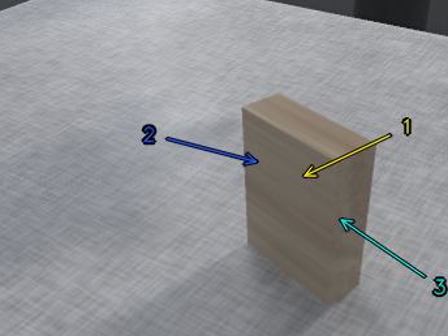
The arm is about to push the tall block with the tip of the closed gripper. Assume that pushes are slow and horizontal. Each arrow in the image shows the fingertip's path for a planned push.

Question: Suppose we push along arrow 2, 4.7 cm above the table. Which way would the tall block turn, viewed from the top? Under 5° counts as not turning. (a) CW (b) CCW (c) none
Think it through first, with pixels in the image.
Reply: The push goes from [167, 138] to [255, 161].
In the image, it goes mostly right.
The center of mass is at [303, 200]. Projected to the push's height, it's at [304, 174].
The push's line passes through the center of mass.
Pushing right, through the center of mass, slides it with almost no turn.
Answer: c
